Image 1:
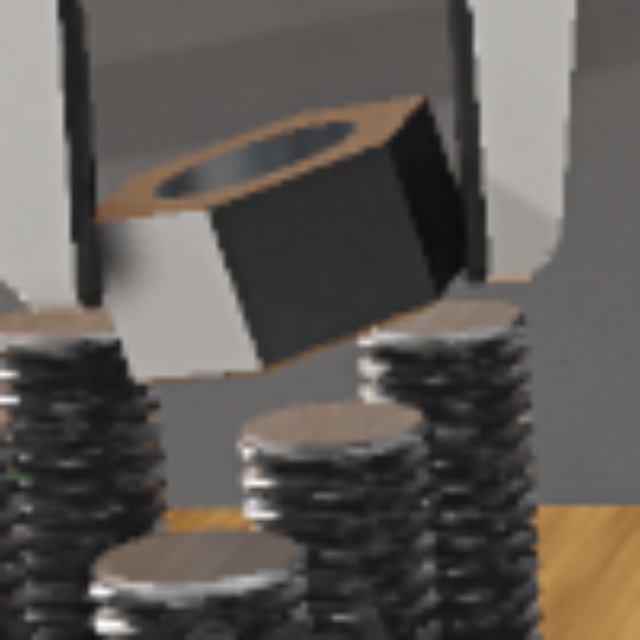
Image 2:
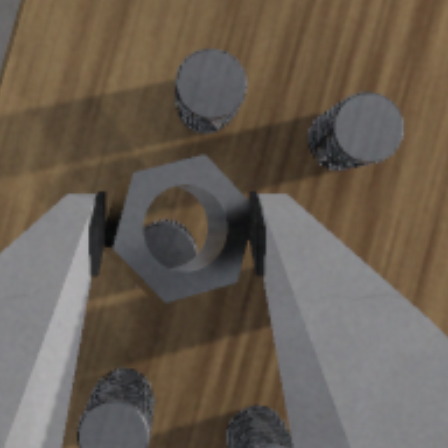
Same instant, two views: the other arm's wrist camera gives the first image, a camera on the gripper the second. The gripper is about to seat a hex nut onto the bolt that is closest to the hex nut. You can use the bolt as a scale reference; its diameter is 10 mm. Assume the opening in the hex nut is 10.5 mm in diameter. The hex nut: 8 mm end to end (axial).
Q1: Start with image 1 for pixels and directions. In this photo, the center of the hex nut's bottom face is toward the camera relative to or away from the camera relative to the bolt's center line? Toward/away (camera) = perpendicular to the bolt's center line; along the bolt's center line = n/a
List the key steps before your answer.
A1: Leading end at (310, 318), bolt at (333, 422)
Gap along the axis ≈ 6.5 mm
Pushed straight on, it lands at (318, 444)
Its miss has a component of 21.1 px toward the camera
Scale that way ≈ 4.76 px/mm
Offset = 21.1 / 4.76 = 4.4 mm
So: toward
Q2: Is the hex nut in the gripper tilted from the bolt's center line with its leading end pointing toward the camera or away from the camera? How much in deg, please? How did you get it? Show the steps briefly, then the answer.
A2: If it were straight, the hex nut would be seen about 78° from end-on
It's seen about 78° from end-on
Its back end leans 78 - 78 = 0°
So: 0 degrees
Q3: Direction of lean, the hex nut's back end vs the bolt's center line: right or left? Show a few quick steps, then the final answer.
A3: Leading end at (310, 318)
10 mm back along its center line: (245, 130)
If it were straight, that would be at (298, 120)
The difference has a component of 53.0 px left
At about 20.51 px/mm, that's 53.0 / 20.51 = 2.6 mm
Its back end leans asin(2.6 / 10) = 15° that way, so its leading end points right
So: left
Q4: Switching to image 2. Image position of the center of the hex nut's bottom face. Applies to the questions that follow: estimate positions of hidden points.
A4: (168, 227)
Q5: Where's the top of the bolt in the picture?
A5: (162, 259)
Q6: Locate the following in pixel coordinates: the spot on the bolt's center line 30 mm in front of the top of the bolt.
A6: (158, 273)
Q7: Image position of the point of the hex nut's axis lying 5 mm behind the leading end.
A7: (178, 227)
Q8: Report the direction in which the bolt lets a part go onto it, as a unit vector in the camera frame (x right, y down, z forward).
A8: [0.00, 0.04, 1.00]
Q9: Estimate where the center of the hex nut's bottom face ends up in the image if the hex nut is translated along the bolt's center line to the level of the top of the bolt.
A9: (168, 226)
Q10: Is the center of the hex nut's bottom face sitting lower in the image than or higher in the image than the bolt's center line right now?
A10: higher
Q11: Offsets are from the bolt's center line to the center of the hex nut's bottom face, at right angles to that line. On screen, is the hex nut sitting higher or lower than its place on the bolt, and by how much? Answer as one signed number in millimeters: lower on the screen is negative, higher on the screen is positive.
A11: +4.4 mm
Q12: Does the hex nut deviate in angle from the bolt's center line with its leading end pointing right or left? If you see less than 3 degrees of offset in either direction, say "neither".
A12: left
